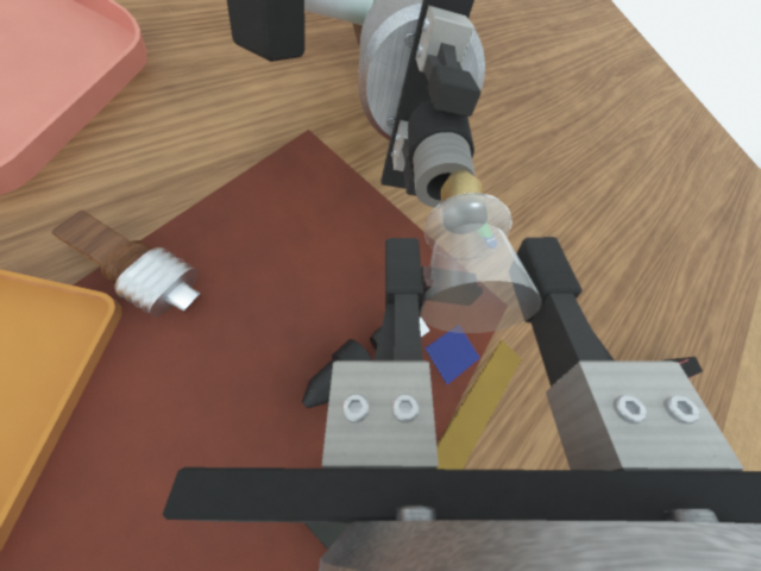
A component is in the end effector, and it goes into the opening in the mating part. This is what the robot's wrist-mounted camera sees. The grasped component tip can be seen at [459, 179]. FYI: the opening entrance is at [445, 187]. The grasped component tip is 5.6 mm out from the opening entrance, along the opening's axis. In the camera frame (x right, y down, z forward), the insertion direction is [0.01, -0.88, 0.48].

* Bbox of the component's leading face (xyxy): [448, 170, 470, 187]
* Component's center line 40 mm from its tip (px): [476, 294]
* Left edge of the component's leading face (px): [448, 181]
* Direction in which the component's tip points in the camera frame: [0.03, -0.86, 0.52]
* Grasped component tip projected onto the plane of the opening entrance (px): [457, 166]
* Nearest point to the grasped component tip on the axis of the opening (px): [446, 199]
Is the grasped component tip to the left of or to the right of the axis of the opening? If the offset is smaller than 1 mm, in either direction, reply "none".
Right
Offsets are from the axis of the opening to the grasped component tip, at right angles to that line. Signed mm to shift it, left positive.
4.7 mm
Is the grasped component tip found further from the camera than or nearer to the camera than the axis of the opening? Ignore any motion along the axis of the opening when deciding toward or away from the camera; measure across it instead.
Nearer
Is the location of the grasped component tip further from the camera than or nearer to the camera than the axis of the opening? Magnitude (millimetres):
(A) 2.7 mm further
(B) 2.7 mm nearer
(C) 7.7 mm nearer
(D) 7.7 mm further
C
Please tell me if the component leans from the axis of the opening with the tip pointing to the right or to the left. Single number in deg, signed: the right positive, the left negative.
1
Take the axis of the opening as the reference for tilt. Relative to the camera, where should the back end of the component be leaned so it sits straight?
Away from the camera
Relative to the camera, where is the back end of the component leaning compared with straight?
Toward the camera
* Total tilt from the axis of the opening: 3°
